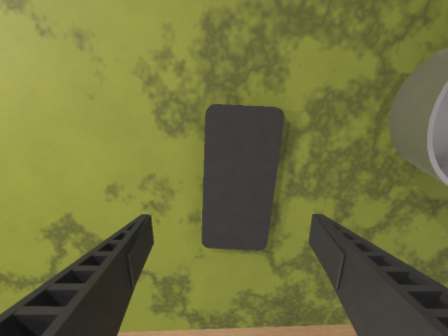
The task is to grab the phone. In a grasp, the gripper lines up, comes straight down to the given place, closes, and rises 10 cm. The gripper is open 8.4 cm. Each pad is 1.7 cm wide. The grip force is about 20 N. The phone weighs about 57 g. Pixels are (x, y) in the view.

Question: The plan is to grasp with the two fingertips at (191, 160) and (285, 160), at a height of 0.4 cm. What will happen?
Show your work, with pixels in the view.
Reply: Way in: clear.
The fingers overlap it by 0.4 cm from their tips.
Width at the pads: 6.4 cm
Once gripped, the pads press on it head-on.
Weight: about 57 g
Center of mass: (238, 183), 2.2 cm horizontally from the middle of where it's gripped
The pads can hold that.
Answer: It's held firmly, and lifts cleanly.
